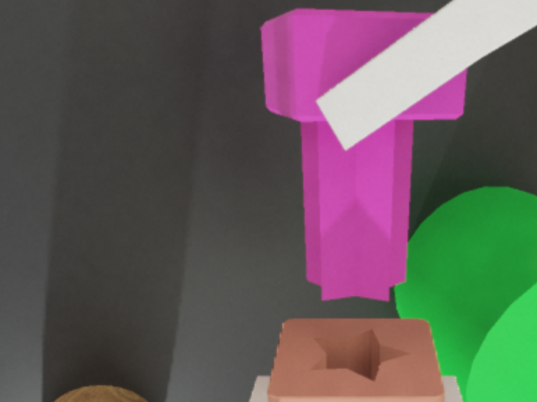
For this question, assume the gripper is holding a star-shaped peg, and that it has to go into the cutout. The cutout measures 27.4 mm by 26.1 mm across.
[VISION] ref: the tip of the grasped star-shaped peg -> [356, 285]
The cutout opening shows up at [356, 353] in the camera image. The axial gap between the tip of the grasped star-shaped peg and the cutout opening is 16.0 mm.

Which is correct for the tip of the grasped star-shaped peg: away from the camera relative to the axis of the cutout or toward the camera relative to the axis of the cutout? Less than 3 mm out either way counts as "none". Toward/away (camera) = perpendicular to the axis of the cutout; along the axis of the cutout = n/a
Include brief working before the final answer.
Tip at [356, 285], cutout at [356, 353]
Gap along the axis ≈ 16.0 mm
Pushed straight in, it lands at [356, 341]
Its miss has a component of 12.2 px away from the camera
Scale that way ≈ 1.85 px/mm
Offset = 12.2 / 1.85 = 6.6 mm
Final answer: Away
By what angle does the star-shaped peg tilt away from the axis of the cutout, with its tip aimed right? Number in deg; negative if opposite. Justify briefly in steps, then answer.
Tip at [356, 285]
50 mm back along its center line: [357, 58]
If it were straight, that would be at [355, 58]
The difference has a component of 1.2 px right
At about 4.79 px/mm, that's 1.2 / 4.79 = 0.3 mm
Its tail end leans asin(0.3 / 50) = 0° that way
Final answer: 0
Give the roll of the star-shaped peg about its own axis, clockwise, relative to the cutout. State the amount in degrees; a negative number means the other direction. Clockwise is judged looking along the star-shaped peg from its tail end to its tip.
-17
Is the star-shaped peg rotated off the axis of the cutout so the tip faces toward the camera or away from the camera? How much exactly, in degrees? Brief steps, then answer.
If it were straight, the star-shaped peg would be seen about 67° from end-on
It's seen about 71° from end-on
Its tail end leans 71 - 67 = 4° away from the camera, so its tip points toward the camera
Final answer: Toward, 4°
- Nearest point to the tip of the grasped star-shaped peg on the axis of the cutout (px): [356, 296]
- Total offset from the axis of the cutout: 6.6 mm
